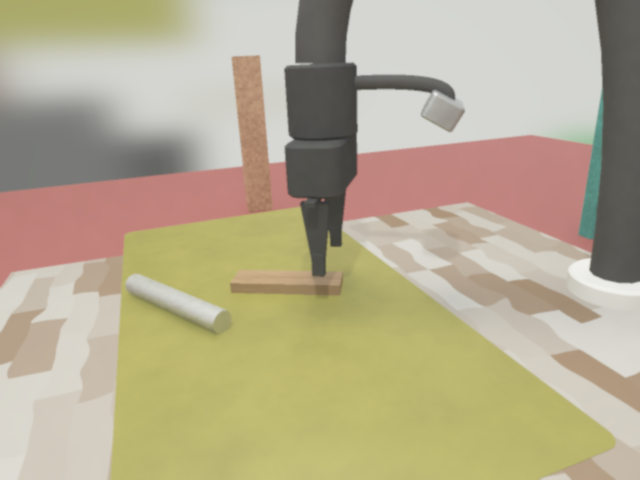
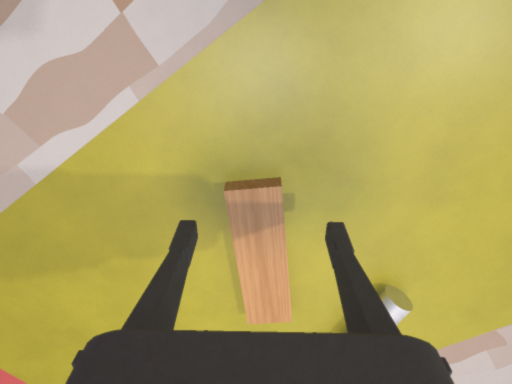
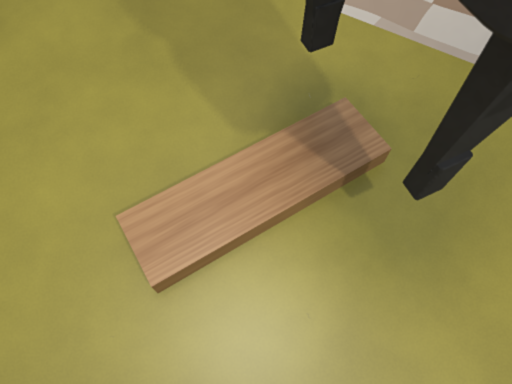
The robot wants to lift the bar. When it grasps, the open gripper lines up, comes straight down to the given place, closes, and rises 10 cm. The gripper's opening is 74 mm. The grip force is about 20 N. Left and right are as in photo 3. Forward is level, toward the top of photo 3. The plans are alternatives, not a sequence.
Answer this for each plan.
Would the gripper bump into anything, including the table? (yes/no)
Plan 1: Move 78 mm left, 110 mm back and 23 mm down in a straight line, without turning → yes
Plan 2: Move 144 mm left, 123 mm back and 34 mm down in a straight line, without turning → yes
